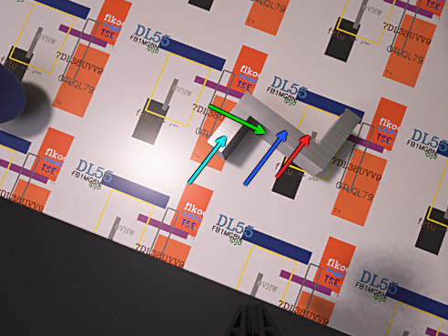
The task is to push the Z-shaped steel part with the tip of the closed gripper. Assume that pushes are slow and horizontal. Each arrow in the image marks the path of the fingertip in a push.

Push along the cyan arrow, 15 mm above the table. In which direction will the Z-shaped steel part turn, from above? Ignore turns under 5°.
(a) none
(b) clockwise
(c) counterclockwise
b
